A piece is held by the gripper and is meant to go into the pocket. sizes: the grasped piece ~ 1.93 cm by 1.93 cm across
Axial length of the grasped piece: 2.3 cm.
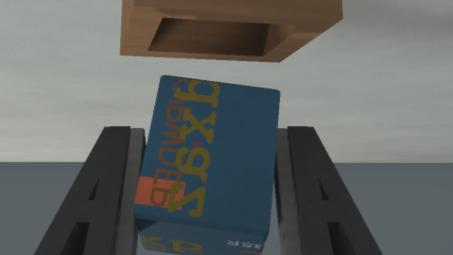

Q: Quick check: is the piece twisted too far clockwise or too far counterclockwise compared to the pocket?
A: counterclockwise
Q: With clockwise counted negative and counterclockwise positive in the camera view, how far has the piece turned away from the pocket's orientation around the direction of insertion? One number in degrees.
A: +12°
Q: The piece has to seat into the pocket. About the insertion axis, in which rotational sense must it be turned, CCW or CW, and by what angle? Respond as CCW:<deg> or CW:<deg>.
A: CW:12
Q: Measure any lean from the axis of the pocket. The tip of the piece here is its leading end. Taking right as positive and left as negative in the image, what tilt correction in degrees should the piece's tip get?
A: -8°
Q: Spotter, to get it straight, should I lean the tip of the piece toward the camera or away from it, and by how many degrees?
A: Toward the camera, 18°
